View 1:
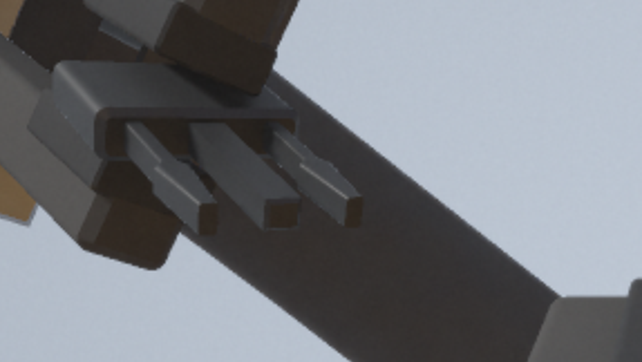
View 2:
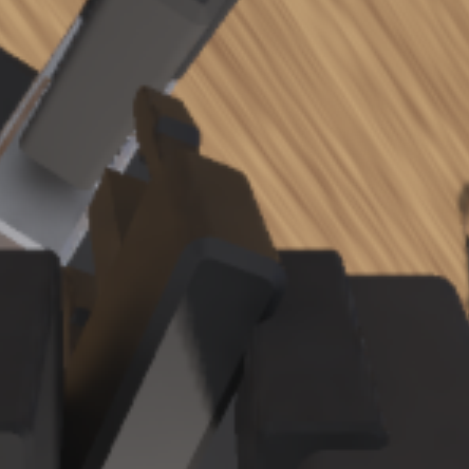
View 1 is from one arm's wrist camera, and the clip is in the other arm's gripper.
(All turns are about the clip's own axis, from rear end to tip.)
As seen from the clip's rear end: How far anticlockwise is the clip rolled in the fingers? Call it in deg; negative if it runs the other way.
-24

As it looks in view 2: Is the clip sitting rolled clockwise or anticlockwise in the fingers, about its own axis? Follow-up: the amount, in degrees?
Clockwise, 24 deg

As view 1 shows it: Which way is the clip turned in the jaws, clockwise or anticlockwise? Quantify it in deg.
Anticlockwise, 24 deg

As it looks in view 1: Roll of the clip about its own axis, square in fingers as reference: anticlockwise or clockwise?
Anticlockwise
